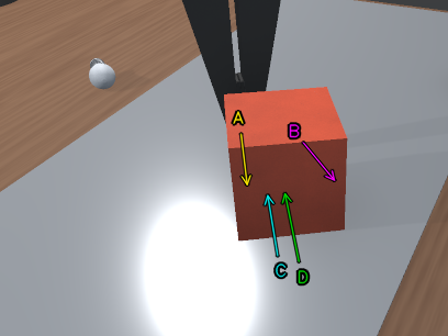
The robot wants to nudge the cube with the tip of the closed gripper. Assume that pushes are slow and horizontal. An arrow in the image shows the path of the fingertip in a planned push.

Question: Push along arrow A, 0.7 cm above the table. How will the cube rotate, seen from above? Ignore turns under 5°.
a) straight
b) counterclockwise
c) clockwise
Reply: b

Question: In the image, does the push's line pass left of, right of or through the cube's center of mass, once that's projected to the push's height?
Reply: Left of it

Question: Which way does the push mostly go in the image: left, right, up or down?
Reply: down

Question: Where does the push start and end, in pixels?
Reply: From [241, 133] to [247, 184]
